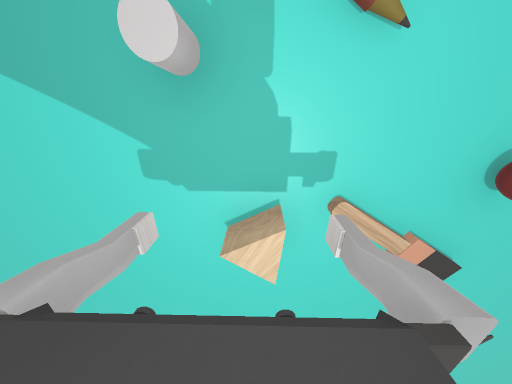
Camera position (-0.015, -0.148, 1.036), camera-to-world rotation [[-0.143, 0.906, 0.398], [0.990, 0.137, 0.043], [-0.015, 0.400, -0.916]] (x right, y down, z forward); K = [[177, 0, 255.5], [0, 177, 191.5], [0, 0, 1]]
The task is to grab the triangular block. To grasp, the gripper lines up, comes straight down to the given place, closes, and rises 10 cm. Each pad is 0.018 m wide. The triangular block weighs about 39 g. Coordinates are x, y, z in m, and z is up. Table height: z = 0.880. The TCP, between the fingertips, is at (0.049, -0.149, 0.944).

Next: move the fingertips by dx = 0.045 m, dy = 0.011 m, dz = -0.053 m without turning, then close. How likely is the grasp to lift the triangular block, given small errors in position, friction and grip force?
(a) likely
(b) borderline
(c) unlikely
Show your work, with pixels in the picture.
Open fingertips: (199, 233) and (305, 234)
Their height above the table: 0.011 m
Way in: clear.
The fingers overlap it by 0.031 m from their tips.
Width at the pads: 0.051 m
Once gripped, the pads press on it head-on.
Weight: about 39 g
Center of mass: (259, 241), 0.010 m horizontally from the middle of where it's gripped
The pads can hold that.
Answer: a
